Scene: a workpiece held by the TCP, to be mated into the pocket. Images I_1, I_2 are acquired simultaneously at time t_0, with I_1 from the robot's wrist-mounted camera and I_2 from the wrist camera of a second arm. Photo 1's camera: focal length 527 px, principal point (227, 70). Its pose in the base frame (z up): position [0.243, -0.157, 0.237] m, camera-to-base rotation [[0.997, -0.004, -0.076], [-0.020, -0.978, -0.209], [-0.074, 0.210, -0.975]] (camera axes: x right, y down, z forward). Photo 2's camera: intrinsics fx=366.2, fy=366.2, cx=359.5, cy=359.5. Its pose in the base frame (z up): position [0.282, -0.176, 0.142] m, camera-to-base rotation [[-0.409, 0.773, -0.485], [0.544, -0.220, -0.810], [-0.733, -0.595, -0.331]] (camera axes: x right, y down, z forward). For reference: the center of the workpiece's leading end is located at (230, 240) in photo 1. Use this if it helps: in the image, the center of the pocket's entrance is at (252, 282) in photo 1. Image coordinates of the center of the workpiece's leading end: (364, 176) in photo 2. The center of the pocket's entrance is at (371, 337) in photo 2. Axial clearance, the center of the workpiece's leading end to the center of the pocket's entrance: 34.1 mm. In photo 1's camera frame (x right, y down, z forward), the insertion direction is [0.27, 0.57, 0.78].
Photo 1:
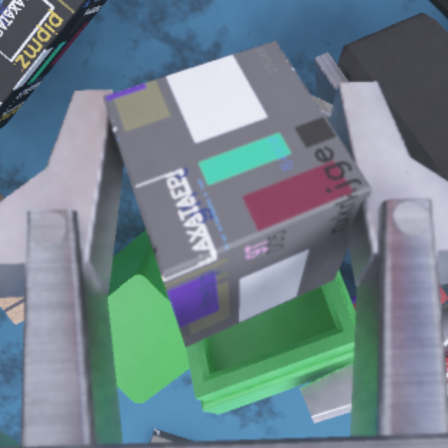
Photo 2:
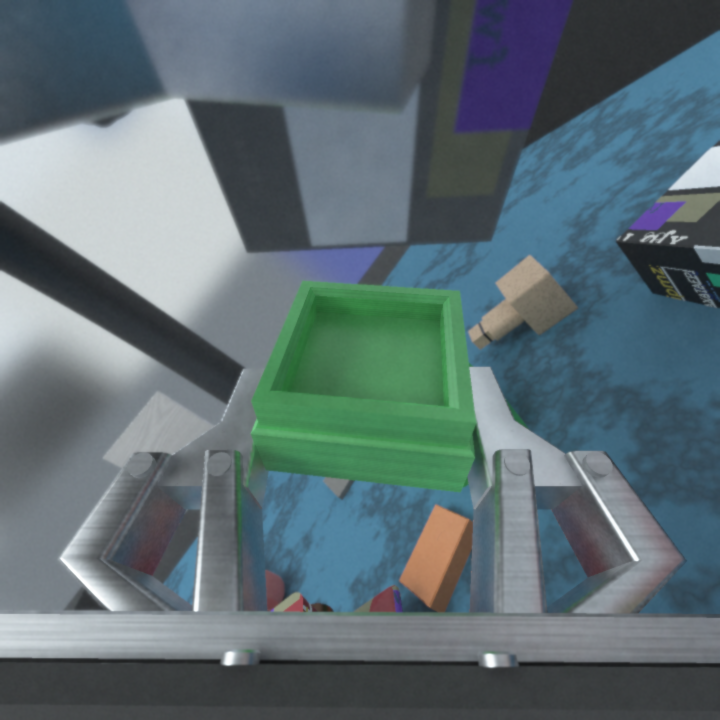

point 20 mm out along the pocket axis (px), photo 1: (231, 259)
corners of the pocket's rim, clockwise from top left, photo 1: (181, 244), (290, 203), (335, 327), (207, 373)
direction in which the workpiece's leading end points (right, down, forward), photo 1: [0.02, 0.64, 0.77]
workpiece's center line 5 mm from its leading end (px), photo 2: (363, 141)
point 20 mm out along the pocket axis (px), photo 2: (373, 253)
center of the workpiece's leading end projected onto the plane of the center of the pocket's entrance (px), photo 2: (364, 347)
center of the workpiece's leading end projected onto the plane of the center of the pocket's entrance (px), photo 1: (266, 282)
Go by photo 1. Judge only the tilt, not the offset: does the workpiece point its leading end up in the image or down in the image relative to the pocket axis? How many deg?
4° down
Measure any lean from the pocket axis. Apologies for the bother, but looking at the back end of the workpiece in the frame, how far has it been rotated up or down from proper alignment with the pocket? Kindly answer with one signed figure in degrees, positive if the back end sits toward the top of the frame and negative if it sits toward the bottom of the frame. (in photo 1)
+4°
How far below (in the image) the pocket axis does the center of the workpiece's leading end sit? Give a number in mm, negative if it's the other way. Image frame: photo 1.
0.3
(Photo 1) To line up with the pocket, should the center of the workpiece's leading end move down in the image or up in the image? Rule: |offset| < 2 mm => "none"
none
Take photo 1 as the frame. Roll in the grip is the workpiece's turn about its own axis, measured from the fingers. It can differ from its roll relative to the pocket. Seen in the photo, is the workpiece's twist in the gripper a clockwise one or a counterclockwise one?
It's a counterclockwise twist.
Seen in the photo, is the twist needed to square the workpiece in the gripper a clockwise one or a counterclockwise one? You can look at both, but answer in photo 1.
It's a clockwise twist.
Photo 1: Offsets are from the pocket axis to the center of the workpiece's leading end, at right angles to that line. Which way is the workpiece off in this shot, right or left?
It's off to the right.
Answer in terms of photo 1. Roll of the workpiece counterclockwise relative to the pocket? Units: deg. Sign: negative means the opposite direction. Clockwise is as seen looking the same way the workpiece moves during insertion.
8
